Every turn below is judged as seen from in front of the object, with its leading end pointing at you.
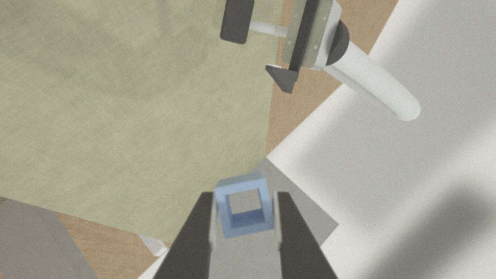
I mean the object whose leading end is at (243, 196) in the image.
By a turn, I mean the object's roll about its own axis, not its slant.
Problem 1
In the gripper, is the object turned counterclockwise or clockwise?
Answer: Clockwise
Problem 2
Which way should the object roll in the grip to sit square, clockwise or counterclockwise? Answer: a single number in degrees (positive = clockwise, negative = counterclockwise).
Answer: -11
